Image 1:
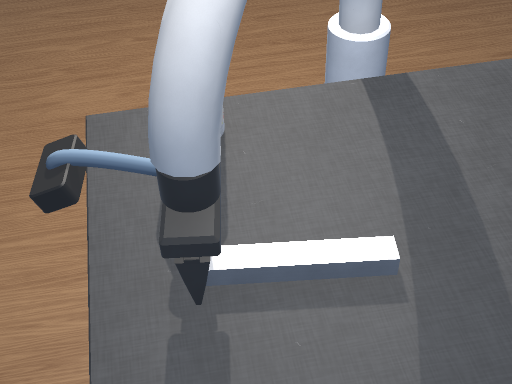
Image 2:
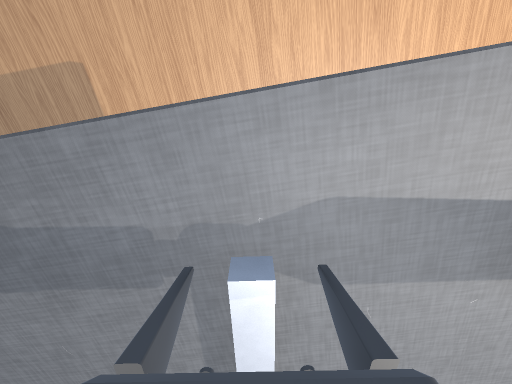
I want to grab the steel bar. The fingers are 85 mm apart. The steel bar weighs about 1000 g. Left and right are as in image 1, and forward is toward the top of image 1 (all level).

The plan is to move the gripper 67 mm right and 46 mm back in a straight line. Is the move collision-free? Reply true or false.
false
